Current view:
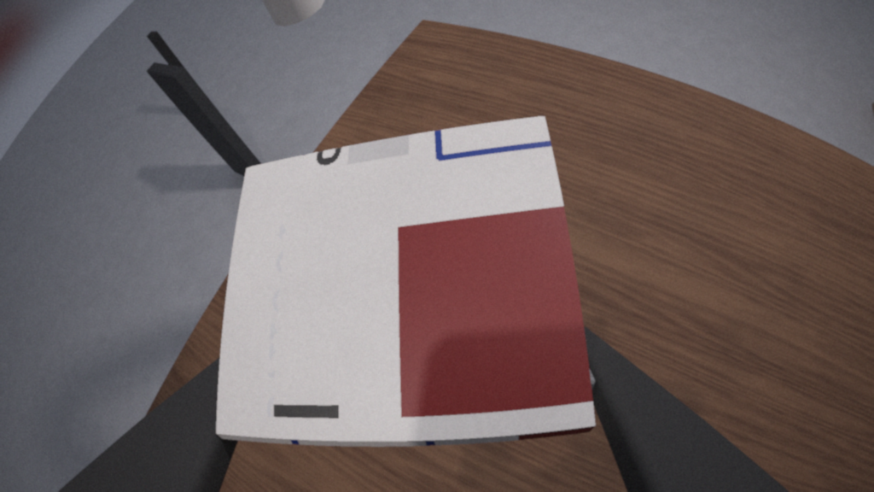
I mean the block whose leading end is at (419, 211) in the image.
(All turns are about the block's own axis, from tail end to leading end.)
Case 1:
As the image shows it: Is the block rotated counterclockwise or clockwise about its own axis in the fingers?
counterclockwise
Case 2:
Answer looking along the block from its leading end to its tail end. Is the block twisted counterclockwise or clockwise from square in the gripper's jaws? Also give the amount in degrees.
clockwise, 13.0°
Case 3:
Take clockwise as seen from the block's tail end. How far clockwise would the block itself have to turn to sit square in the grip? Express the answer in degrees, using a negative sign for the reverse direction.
13.0
